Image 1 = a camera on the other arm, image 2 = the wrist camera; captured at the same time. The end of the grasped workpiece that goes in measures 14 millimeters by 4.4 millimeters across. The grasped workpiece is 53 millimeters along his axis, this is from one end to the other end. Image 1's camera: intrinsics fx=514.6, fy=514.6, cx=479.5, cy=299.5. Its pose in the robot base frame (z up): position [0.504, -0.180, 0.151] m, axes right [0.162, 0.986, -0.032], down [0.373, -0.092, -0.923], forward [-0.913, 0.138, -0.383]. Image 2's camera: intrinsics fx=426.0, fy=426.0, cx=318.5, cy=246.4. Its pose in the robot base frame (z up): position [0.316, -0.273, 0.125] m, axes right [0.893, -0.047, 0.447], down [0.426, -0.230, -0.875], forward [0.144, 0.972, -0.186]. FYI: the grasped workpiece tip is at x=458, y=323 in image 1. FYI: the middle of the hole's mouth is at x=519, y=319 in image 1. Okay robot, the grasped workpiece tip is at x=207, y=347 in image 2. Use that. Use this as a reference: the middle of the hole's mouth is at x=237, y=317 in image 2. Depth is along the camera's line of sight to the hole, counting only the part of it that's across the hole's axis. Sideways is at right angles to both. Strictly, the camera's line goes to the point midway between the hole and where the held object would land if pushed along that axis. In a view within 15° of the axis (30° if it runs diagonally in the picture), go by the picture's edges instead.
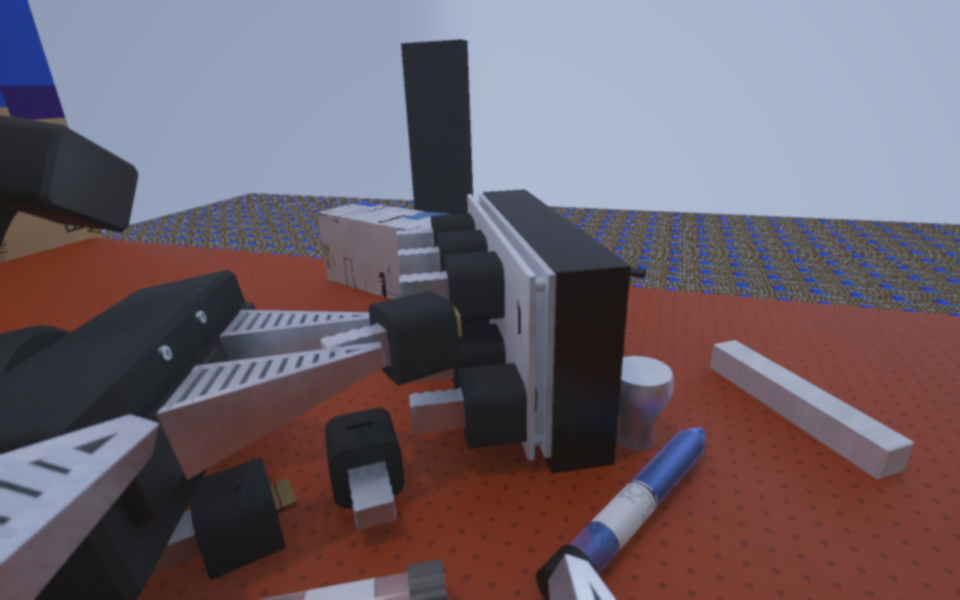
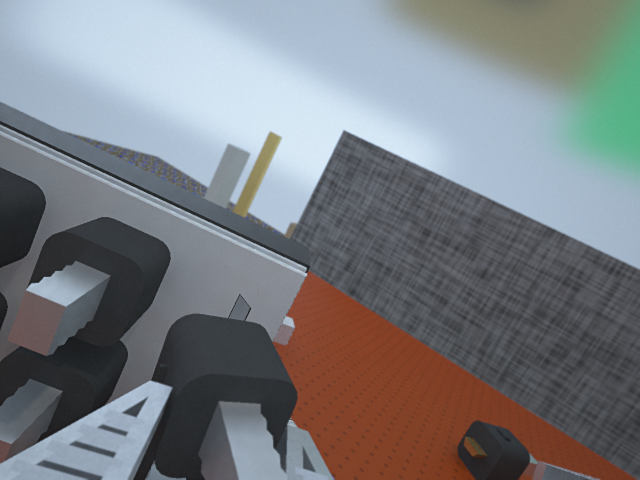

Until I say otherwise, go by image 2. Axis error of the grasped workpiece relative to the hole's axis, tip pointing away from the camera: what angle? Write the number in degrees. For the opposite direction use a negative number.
-1
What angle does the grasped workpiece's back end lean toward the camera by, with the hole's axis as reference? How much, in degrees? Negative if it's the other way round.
-1
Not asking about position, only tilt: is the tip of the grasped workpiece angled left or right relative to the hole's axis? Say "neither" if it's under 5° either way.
left
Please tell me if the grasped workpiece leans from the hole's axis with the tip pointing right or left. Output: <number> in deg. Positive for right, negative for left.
-22
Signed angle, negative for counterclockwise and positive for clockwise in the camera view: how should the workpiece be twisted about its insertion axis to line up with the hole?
5°
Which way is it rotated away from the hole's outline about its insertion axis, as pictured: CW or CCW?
CCW
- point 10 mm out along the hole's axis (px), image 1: x=494, y=322
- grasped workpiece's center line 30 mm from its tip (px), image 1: x=388, y=343
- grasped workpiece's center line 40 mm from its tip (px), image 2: x=237, y=459
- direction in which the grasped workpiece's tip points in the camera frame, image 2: [-0.38, -0.37, 0.85]
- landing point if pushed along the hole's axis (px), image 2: x=222, y=314
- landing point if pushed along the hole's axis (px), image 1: x=516, y=317
